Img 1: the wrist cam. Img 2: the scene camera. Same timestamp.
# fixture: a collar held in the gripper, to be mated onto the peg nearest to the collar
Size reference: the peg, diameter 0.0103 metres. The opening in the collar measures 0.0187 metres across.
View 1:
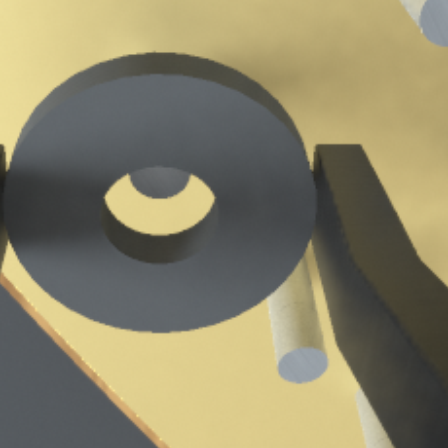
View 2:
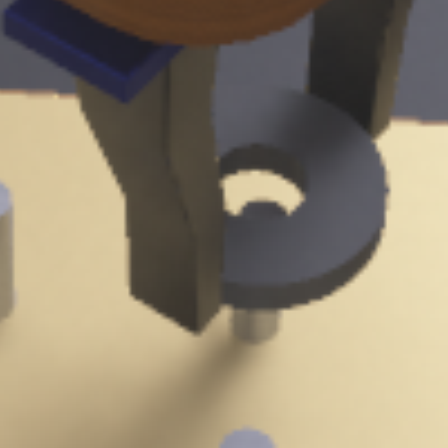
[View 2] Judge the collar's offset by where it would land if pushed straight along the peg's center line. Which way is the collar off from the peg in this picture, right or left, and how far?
Left, 1.5 mm
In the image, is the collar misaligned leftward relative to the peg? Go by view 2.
Yes
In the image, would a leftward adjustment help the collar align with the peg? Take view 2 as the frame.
No
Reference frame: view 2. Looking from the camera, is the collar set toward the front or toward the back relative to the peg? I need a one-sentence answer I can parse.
It is set toward the back.
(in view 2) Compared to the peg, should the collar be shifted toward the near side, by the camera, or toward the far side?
Toward the near side, 0.9 mm.
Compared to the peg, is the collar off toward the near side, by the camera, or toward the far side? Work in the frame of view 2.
Toward the far side, 0.9 mm.
